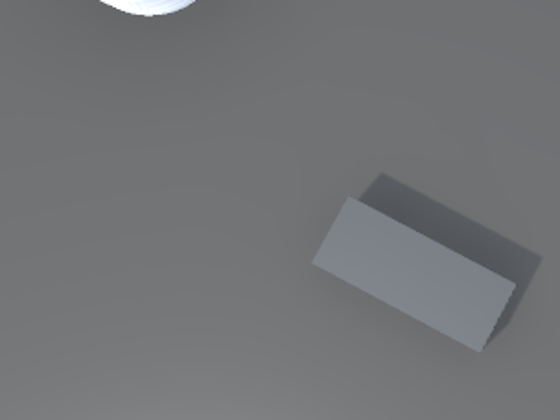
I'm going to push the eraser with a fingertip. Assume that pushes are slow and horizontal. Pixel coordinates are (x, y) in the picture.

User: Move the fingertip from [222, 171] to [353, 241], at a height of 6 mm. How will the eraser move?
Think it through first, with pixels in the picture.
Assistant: In the picture, it goes mostly right.
The center of mass is at [416, 273].
The push's line passes through the center of mass.
Pushing right, through the center of mass, slides it with almost no turn.
Answer: It slides along with almost no turn.
